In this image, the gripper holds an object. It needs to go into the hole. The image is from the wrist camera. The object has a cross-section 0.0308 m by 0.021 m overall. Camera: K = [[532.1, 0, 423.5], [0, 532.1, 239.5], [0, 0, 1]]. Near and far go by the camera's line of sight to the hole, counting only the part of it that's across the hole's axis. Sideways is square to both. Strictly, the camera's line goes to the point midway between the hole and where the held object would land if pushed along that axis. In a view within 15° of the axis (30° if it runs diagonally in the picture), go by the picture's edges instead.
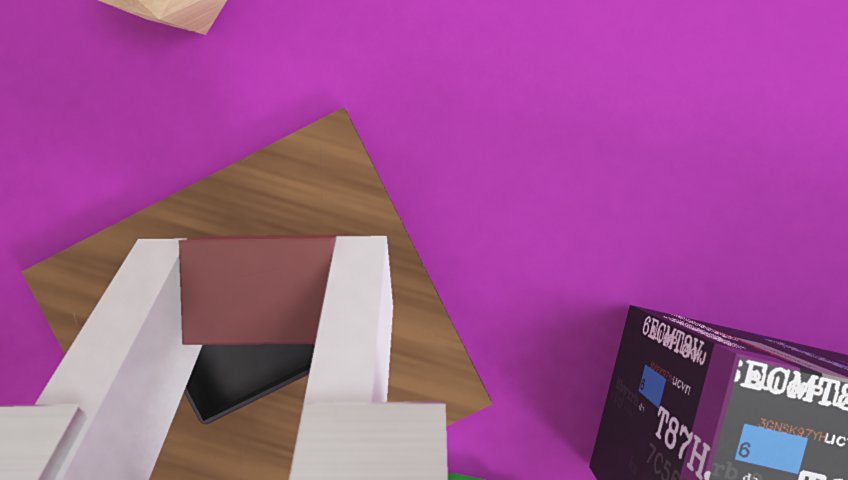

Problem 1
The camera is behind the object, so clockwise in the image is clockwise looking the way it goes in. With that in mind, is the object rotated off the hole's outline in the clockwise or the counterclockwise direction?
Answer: It's rotated off in the clockwise direction.
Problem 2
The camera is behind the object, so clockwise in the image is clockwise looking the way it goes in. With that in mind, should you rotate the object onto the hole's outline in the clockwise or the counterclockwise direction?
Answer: Rotate it in the counterclockwise direction.
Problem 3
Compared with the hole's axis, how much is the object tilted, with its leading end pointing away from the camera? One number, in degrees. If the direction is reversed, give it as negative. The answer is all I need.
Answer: 0
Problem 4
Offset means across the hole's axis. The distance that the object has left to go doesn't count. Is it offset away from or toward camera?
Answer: Toward
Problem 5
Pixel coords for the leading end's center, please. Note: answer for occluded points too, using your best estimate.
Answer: [287, 278]
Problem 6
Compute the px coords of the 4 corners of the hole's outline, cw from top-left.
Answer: [158, 335], [278, 275], [323, 362], [203, 421]
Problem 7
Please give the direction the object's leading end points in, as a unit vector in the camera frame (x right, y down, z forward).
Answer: [0.02, -0.05, 1.00]
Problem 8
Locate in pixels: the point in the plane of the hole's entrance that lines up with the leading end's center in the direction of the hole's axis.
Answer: [296, 274]
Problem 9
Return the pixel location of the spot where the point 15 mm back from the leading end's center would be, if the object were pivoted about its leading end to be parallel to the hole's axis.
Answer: [267, 287]
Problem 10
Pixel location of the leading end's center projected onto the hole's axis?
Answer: [228, 357]
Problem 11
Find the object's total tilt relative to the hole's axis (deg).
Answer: 0
